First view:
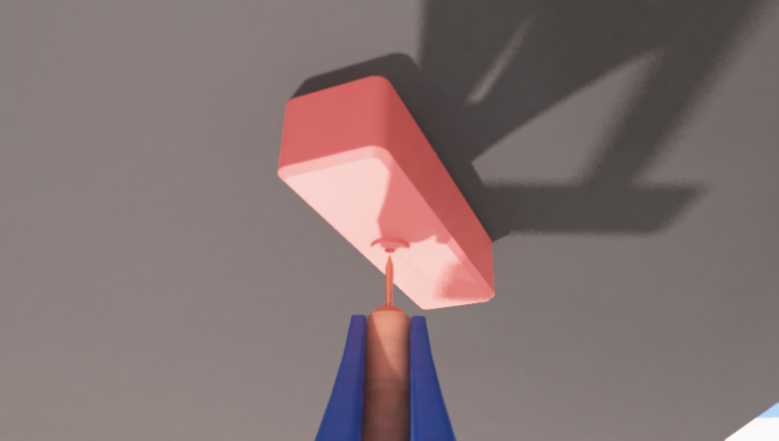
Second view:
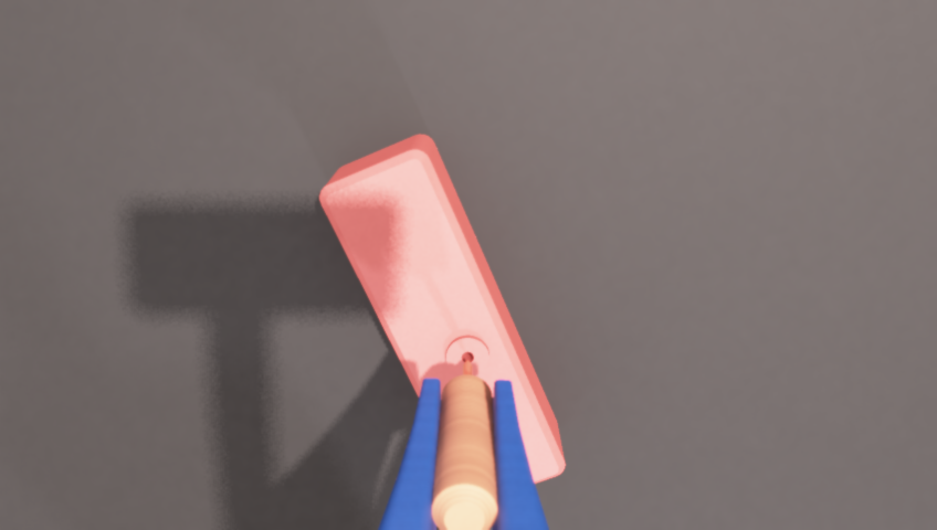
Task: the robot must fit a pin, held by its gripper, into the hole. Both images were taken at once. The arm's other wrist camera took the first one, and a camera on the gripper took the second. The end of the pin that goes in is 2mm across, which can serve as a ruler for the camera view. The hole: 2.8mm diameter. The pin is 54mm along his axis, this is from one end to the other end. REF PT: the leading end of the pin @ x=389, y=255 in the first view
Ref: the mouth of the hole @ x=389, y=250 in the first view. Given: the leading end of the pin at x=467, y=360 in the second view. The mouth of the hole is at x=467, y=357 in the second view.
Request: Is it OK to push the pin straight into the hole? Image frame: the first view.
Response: Yes. It's lined up and straight, so push it straight in.
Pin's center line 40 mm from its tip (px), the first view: x=386, y=422
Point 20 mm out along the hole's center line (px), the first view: x=388, y=327
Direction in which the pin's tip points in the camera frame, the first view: [0.02, -0.88, 0.48]
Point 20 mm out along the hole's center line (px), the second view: x=466, y=403
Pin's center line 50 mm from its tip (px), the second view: x=464, y=504
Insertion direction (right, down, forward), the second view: [0.01, -0.34, 0.94]
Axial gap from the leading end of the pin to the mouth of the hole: 1.3 mm
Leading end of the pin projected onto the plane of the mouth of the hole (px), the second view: x=467, y=357
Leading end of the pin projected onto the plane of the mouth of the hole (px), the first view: x=389, y=250
